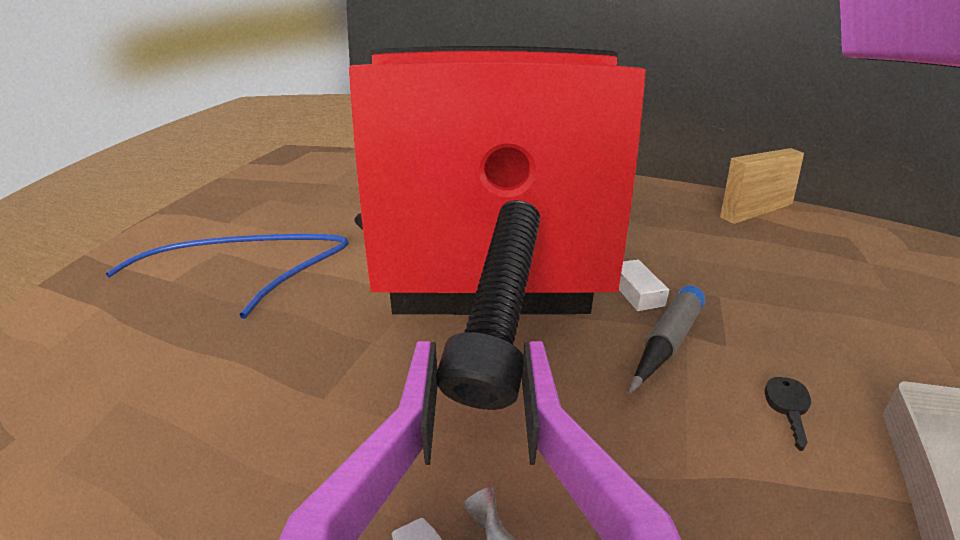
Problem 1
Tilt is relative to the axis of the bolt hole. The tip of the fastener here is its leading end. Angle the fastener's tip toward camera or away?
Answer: away
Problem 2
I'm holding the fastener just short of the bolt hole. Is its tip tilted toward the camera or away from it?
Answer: Toward the camera.
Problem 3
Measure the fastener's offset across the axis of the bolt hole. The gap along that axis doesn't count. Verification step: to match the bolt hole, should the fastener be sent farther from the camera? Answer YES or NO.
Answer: NO
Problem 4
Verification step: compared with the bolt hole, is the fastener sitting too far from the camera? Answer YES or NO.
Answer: YES
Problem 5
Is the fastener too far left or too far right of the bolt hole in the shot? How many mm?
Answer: Right, 1.9 mm
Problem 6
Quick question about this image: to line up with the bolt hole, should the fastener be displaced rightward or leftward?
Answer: It should be displaced leftward.
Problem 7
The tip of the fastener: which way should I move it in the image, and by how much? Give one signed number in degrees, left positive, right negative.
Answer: 16.9°
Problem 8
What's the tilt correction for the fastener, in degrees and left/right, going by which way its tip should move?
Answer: 16.9° left
